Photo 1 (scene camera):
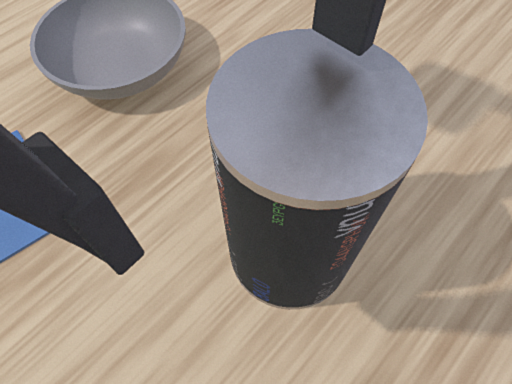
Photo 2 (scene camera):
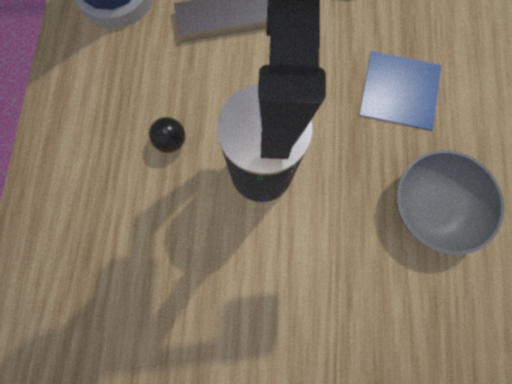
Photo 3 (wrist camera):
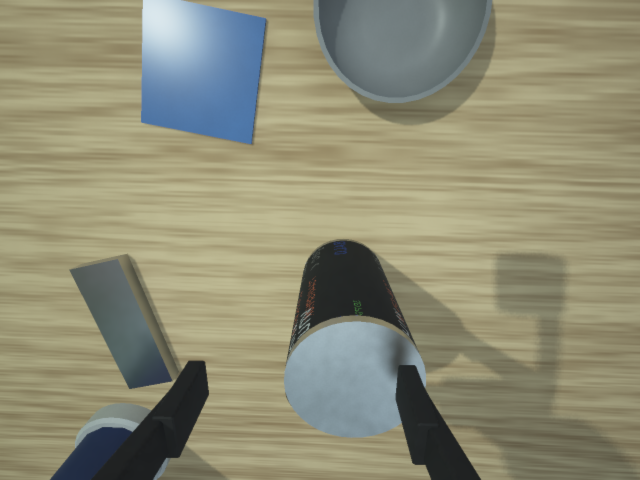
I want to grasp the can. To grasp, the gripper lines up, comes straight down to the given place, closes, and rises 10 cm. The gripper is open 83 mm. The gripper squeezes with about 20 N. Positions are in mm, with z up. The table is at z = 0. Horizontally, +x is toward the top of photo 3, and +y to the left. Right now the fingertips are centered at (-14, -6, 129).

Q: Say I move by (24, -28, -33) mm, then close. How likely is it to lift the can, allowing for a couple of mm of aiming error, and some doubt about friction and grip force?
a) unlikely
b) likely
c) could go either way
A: a

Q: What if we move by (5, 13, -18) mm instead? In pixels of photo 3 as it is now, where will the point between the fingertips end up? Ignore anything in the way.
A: (278, 343)

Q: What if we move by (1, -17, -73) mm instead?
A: (336, 298)

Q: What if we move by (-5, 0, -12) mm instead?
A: (303, 370)

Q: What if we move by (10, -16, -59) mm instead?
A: (334, 296)

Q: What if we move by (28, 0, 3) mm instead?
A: (299, 329)

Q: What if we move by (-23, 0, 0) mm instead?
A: (302, 420)

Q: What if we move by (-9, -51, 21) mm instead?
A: (430, 441)

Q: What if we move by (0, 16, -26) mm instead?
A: (274, 342)
